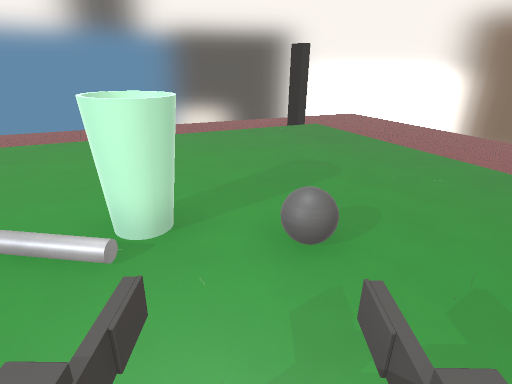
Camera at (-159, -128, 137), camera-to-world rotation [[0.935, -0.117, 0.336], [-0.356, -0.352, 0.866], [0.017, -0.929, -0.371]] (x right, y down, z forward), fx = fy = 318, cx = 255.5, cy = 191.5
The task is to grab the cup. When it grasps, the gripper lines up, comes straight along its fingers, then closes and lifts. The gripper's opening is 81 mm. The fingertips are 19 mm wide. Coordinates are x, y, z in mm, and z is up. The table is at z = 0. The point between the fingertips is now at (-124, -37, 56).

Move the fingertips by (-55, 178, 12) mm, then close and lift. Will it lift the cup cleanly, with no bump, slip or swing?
No

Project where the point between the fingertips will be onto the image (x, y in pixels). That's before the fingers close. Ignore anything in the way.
(109, 157)

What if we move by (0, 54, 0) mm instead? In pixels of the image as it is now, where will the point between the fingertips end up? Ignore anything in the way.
(217, 231)

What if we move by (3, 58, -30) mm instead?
(221, 273)
